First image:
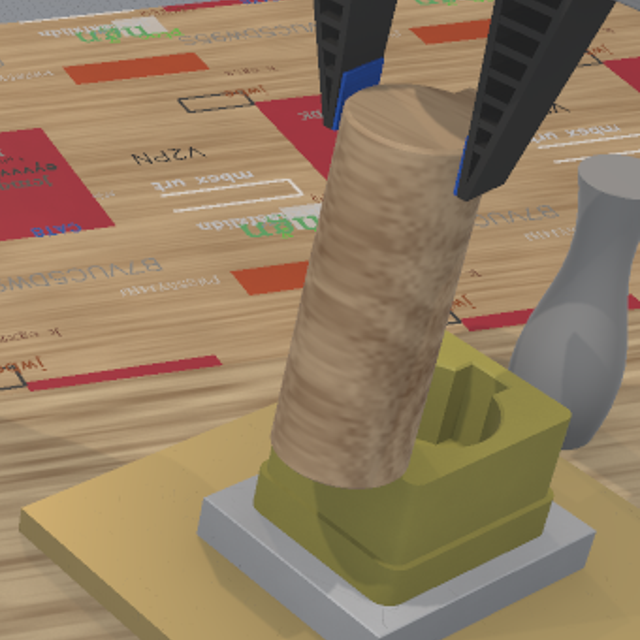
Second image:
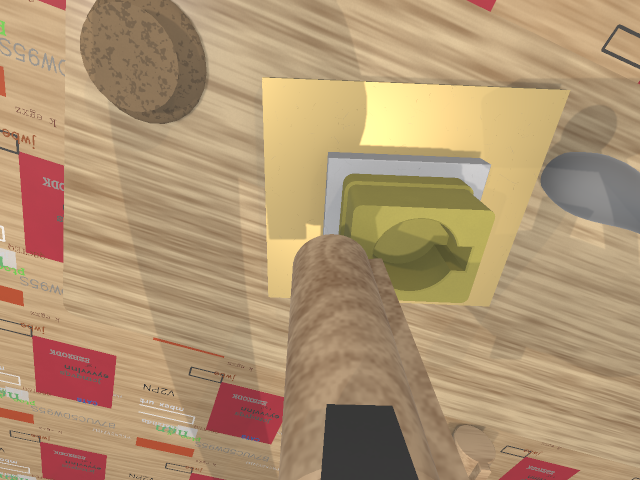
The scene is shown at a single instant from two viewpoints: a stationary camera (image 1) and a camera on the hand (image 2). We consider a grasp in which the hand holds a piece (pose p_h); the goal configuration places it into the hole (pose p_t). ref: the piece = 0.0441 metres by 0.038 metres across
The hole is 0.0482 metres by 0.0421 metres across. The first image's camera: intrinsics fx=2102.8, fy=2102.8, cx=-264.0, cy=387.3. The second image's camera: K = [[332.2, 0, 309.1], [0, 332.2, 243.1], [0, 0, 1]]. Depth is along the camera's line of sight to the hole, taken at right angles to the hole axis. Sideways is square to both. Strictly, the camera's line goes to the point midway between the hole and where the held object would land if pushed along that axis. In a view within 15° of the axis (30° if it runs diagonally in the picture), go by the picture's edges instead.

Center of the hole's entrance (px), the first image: [426, 401]
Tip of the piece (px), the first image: [338, 450]
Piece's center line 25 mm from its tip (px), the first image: [356, 376]
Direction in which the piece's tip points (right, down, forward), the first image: [-0.04, 0.82, 0.57]
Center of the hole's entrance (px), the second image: [414, 257]
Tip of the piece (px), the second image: [330, 267]
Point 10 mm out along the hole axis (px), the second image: [420, 268]
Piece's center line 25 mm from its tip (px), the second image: [334, 297]
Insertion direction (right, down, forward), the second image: [0.02, -0.48, 0.88]
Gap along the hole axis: 2.7 mm
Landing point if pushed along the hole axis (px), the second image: [330, 264]
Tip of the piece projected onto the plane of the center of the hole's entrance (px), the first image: [336, 457]

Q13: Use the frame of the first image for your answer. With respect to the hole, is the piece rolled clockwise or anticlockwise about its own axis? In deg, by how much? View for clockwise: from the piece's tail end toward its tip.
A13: 3° anticlockwise

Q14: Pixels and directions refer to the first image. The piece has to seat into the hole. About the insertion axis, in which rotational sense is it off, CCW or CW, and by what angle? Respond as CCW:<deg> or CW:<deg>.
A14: CCW:3

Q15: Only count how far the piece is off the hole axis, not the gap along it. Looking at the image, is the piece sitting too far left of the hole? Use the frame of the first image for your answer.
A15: Yes

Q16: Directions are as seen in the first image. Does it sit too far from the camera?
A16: No.

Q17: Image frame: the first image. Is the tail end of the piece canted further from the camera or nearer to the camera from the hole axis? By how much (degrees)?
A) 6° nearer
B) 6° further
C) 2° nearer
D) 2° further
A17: D

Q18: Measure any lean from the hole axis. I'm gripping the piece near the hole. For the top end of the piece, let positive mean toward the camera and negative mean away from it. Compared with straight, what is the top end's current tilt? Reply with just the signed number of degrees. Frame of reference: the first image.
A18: -2
